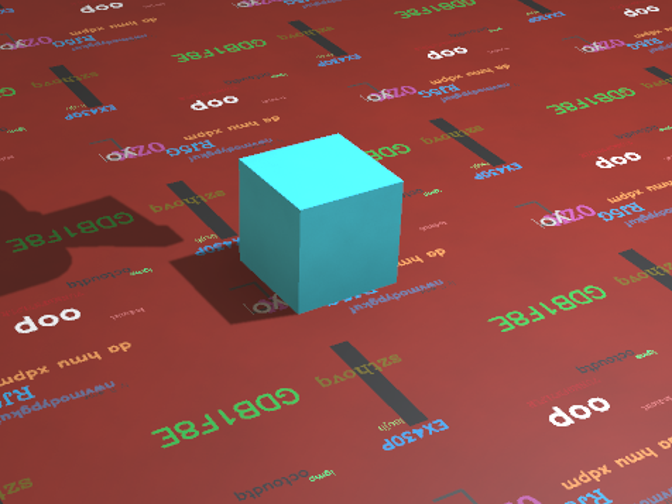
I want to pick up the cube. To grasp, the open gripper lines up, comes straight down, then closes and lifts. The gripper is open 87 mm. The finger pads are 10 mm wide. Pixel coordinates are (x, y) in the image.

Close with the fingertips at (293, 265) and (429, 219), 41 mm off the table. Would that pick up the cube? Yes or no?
No
